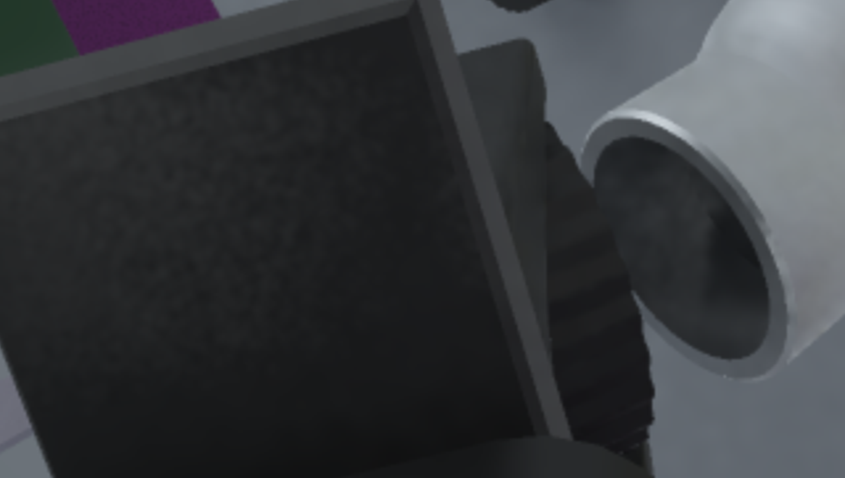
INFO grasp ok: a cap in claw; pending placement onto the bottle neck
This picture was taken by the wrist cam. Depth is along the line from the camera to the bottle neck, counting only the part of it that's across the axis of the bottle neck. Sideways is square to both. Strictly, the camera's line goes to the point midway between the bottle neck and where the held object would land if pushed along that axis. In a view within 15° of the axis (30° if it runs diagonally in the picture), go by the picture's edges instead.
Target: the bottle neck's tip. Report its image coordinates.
(675, 247)

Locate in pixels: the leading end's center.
(565, 267)

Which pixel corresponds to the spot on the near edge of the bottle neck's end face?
(743, 202)

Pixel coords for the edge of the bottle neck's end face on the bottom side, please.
(760, 375)

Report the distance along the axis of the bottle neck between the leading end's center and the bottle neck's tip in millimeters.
13.2 mm

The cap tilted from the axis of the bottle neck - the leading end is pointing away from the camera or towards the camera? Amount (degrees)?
10 deg towards

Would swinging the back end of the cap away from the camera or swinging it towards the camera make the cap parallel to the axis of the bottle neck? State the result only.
Towards

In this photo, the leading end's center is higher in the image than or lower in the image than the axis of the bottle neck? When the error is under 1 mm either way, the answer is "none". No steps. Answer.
Higher

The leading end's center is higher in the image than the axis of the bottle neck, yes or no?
Yes

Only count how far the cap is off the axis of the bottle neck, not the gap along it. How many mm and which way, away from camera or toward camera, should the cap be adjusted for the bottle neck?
2.2 mm toward the camera.

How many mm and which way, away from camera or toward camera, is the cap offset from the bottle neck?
2.2 mm away from the camera.

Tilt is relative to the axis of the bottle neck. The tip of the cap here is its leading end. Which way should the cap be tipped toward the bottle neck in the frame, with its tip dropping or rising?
rising

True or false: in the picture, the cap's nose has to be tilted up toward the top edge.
True

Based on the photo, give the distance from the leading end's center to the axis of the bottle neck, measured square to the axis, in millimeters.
5.9
